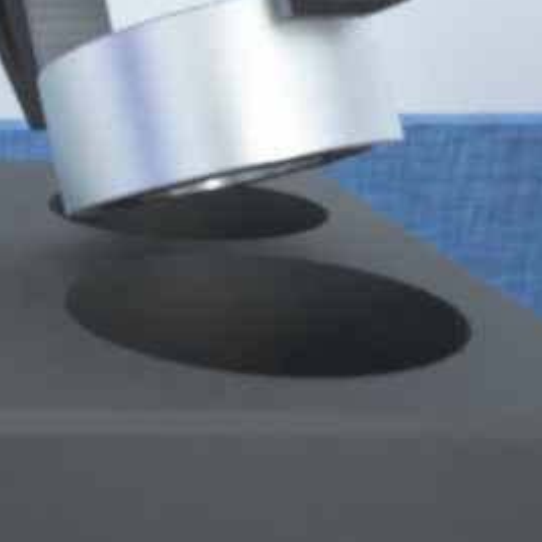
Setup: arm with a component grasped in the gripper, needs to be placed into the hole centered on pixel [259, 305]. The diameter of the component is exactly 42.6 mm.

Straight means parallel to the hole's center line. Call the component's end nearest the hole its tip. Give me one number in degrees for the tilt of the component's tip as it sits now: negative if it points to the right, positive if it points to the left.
-16°

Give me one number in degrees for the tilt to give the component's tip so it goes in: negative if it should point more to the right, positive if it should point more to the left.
+16°

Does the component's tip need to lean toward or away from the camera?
It needs to lean away from the camera.

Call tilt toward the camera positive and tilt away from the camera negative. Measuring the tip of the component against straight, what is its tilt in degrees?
+14°

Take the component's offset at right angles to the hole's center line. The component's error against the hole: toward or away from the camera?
Away

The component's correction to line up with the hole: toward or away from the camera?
Toward

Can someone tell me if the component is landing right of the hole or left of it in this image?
It's landing left of it.

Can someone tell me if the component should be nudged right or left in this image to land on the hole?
It should be nudged right.

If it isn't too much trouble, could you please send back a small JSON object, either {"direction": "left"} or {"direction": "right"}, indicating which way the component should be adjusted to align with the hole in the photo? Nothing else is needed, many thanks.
{"direction": "right"}
